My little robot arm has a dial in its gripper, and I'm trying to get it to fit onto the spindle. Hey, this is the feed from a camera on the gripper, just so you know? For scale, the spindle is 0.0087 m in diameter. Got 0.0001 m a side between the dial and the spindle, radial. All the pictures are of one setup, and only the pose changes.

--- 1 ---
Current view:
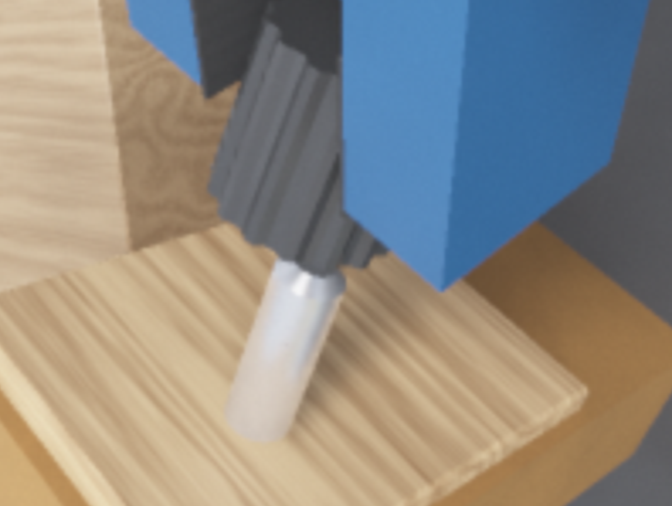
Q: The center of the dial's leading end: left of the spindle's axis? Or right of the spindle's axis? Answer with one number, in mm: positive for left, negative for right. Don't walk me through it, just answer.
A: 3.6
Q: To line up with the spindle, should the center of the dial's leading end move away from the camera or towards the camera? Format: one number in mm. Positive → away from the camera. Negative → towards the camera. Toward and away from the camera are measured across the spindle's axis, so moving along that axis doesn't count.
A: 1.5
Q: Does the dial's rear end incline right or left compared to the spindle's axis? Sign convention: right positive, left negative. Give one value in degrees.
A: 1.9
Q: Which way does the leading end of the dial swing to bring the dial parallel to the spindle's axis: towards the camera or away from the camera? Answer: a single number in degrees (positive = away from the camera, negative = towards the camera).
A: 0.6

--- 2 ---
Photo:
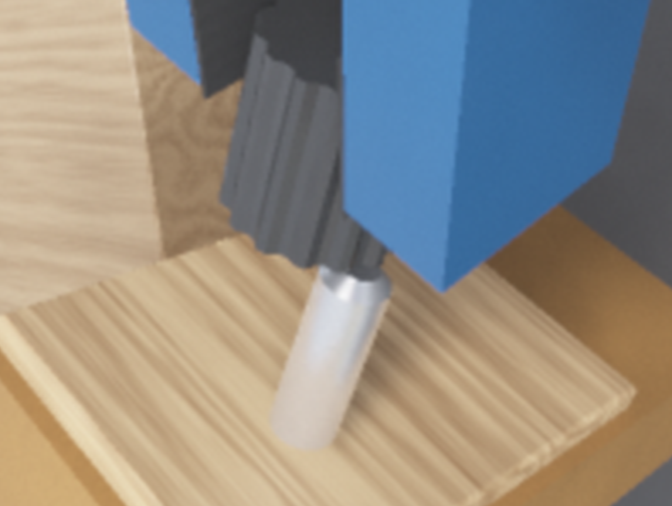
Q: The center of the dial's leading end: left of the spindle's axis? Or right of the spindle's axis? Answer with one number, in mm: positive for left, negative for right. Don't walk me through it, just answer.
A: 7.0
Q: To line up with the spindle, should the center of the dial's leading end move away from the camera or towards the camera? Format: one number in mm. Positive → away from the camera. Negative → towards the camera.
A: -1.1
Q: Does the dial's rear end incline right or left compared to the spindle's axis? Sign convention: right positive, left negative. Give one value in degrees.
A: -2.2
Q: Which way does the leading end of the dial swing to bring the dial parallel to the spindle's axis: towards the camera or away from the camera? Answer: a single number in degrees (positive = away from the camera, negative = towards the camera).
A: -3.1

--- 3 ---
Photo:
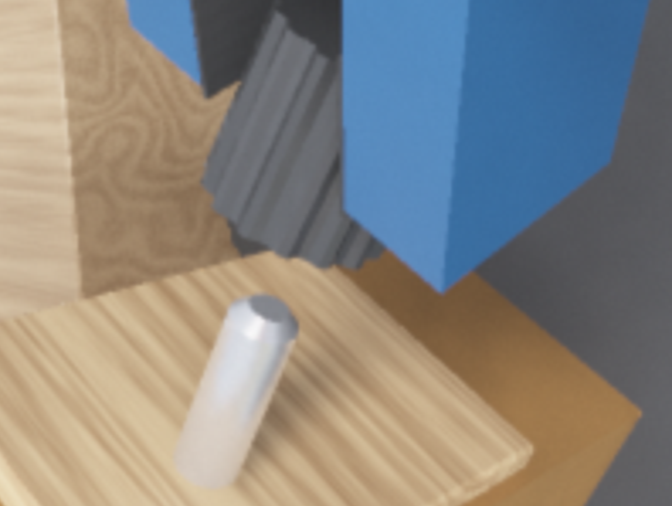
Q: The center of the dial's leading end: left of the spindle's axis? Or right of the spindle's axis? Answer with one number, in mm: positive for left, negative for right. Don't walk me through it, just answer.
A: 1.6
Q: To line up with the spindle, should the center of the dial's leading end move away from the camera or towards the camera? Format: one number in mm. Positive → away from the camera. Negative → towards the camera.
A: 2.4
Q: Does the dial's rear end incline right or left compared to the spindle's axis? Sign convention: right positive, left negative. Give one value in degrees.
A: 3.0
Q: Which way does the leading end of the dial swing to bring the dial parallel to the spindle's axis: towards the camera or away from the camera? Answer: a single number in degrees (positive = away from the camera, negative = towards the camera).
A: 1.0

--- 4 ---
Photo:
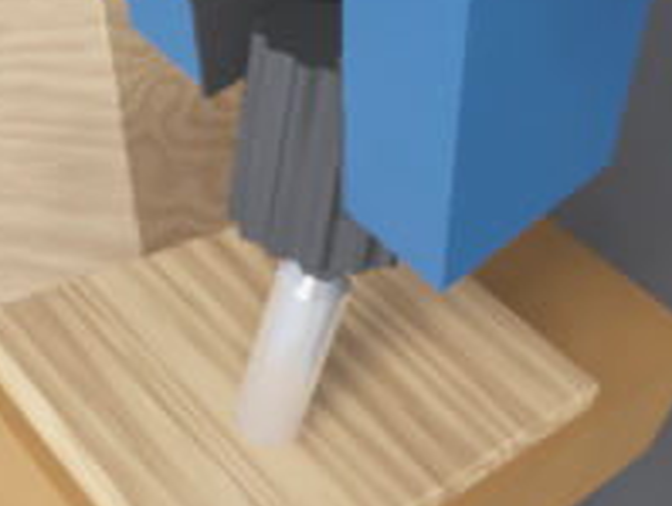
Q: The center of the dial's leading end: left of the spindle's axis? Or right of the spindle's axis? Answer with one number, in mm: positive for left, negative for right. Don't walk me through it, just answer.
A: 1.1
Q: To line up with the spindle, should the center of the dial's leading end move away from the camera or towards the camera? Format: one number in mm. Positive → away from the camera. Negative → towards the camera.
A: 2.5
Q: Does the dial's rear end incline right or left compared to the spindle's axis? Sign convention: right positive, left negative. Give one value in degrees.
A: -7.1
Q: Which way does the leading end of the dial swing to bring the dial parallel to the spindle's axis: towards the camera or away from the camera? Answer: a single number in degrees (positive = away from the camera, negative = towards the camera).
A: 4.7

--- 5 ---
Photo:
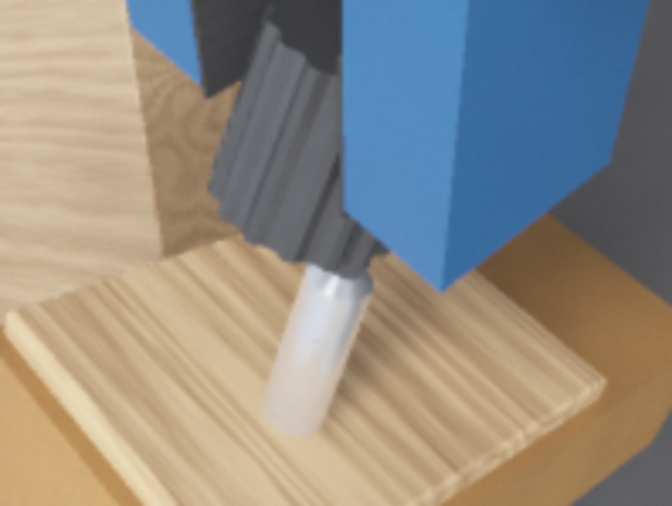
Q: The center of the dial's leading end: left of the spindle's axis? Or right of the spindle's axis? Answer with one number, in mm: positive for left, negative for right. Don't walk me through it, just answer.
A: 6.8
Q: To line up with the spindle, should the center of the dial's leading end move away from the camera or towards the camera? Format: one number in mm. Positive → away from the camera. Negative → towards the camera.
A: 8.4
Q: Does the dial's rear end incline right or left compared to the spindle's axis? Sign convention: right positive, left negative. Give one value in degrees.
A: 3.3
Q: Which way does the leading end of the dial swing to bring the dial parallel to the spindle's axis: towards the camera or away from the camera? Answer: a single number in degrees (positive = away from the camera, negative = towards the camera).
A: 1.1

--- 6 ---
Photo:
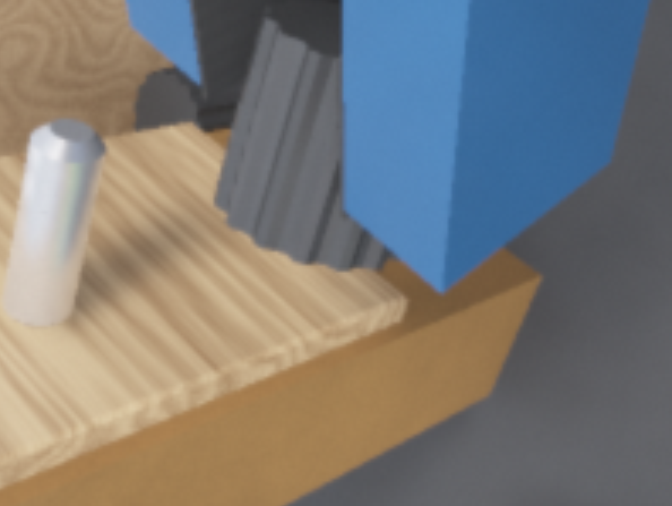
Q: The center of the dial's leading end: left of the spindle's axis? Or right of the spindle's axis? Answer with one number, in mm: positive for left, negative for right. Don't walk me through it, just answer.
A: -28.3
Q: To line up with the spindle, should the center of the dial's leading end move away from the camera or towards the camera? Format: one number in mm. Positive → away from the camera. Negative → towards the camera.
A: 11.5
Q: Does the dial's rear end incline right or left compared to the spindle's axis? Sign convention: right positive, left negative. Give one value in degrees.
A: 0.2
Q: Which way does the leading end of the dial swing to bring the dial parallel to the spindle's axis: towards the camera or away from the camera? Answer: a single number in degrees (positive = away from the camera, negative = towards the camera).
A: 5.1

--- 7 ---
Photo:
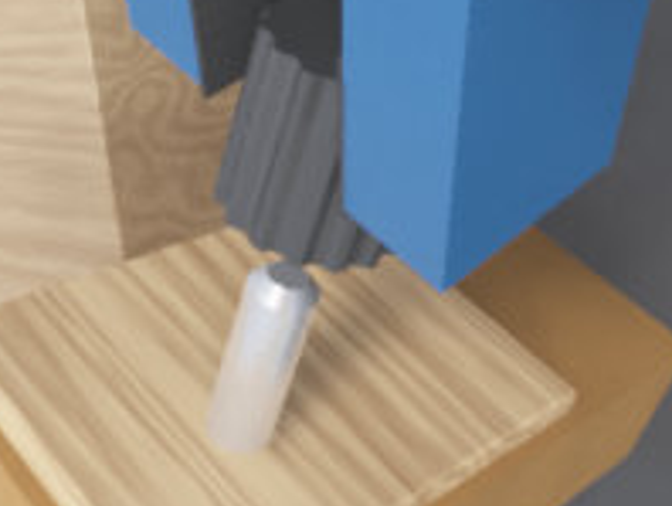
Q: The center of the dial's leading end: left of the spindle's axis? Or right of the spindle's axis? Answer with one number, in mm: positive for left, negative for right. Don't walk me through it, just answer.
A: 0.0
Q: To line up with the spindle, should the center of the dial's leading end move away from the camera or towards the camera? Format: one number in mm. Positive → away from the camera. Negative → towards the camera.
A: 0.0
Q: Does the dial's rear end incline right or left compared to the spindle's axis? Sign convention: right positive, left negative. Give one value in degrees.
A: 0.0
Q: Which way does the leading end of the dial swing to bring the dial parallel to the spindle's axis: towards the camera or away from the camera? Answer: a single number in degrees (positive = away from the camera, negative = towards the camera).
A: 0.0

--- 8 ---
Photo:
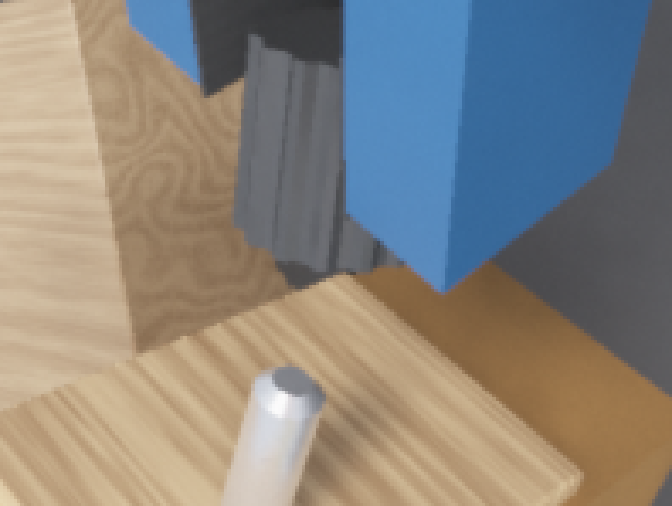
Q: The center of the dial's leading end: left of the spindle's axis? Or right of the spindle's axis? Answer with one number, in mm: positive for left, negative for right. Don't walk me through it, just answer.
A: 0.9
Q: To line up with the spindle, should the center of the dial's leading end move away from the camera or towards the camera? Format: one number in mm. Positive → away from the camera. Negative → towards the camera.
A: -1.1
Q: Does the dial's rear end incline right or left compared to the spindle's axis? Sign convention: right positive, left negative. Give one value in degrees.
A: -8.5
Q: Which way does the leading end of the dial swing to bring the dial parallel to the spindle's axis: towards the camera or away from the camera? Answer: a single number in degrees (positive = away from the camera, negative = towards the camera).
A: 6.5
